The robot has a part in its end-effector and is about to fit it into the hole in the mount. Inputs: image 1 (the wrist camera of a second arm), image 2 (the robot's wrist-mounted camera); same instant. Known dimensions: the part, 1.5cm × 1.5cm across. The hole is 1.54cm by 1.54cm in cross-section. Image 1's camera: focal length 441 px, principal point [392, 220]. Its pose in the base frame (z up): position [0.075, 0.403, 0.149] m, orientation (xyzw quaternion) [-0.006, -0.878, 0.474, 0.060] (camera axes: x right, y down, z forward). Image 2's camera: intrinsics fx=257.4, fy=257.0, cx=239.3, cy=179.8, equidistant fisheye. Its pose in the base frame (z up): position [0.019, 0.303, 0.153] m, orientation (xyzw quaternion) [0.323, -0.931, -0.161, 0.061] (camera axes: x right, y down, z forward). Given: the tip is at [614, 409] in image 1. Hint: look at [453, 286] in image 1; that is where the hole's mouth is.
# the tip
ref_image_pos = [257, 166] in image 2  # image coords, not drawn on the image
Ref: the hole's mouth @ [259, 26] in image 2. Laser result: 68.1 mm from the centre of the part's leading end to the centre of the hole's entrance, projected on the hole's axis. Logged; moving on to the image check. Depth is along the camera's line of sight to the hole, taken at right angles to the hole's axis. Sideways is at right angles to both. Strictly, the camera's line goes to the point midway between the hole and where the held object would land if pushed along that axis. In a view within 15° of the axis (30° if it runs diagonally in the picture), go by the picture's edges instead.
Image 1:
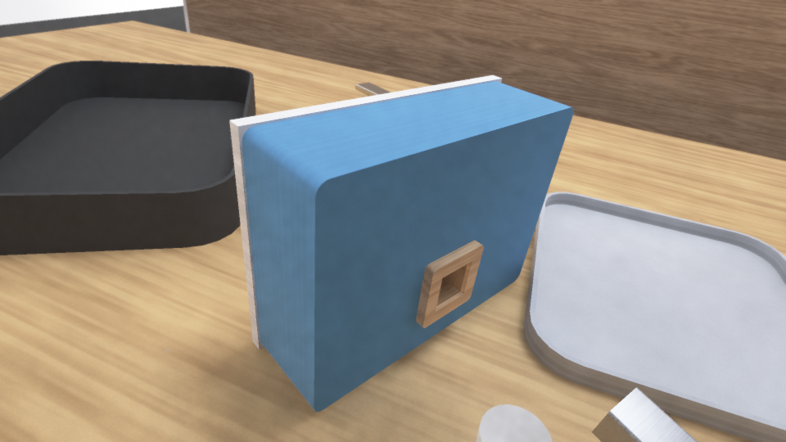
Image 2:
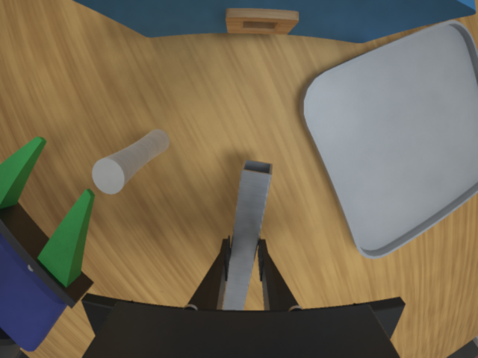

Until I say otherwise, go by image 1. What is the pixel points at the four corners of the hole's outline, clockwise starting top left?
[444, 279], [469, 264], [462, 293], [437, 308]

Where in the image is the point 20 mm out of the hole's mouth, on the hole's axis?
[493, 315]

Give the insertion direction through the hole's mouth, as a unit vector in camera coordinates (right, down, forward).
[-0.67, -0.46, 0.59]

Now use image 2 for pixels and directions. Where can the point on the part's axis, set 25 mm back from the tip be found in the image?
[250, 208]

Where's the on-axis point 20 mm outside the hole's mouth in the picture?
[259, 67]

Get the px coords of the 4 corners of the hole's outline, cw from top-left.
[243, 21], [279, 23], [274, 31], [242, 29]

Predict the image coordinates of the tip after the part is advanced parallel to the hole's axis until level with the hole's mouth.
[259, 27]

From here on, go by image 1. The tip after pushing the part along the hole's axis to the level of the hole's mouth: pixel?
[453, 290]

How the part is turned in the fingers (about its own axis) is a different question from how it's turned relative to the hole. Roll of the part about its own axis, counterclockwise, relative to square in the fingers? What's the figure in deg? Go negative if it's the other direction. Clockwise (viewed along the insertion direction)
6.9

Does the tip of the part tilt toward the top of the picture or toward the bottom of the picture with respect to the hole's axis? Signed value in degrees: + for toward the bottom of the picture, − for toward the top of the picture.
-8.9

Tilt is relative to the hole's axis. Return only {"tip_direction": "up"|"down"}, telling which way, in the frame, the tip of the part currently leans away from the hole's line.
{"tip_direction": "up"}

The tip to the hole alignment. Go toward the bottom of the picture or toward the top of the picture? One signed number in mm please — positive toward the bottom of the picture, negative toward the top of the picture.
-1.3

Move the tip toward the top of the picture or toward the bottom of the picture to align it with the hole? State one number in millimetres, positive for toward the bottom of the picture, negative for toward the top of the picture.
-1.3

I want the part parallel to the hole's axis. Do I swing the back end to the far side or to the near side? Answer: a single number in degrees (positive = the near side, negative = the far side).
-0.2

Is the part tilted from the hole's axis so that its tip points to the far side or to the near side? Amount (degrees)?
0.2° to the far side

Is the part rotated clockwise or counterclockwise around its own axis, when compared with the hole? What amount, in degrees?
8.3° counterclockwise

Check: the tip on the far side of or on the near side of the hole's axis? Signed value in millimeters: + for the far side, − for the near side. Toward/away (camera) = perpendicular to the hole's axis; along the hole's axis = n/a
1.4

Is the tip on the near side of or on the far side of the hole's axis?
Far side

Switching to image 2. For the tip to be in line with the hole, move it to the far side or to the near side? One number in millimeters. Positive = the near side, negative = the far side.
2.0

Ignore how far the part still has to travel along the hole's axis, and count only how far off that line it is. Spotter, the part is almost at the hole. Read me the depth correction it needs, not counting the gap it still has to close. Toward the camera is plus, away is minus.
+2.0 mm
